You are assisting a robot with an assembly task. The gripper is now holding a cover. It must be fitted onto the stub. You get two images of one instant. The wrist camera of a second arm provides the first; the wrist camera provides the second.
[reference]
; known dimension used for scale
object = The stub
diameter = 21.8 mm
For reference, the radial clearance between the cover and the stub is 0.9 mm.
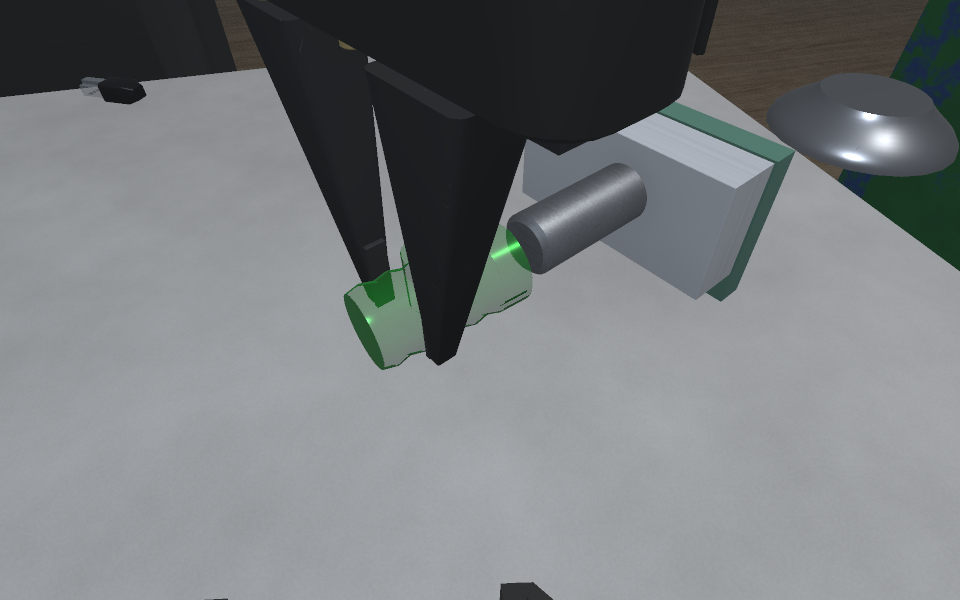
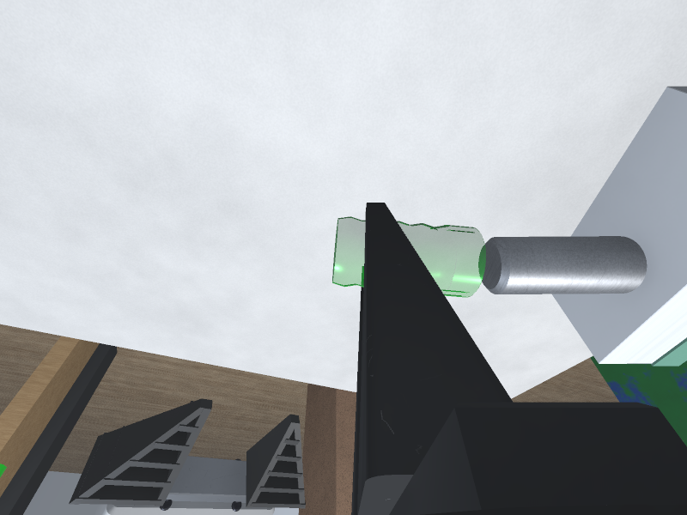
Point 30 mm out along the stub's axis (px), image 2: (410, 266)
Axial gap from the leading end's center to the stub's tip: 7.3 mm
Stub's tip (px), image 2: (489, 265)
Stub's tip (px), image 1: (524, 246)
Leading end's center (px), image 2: (468, 262)
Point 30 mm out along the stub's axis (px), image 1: (451, 287)
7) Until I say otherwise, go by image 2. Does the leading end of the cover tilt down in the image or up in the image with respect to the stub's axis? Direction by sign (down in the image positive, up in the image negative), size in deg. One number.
5.2
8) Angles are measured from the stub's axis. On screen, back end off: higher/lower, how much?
Higher, 5.2°
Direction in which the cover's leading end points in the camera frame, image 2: [1.00, 0.09, 0.05]
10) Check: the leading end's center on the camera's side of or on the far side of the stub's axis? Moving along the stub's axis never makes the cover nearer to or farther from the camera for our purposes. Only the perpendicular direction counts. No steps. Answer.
Far side
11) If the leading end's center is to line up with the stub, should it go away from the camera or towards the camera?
Towards
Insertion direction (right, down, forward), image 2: [1.00, -0.01, 0.01]
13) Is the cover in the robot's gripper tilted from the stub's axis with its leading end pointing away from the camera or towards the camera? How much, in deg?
2.4° away
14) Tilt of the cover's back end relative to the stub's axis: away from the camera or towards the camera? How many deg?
2.4° towards
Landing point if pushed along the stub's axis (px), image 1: (523, 251)
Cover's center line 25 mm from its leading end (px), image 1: (441, 293)
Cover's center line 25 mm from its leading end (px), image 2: (404, 256)
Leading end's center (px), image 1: (507, 261)
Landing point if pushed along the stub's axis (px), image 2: (487, 262)
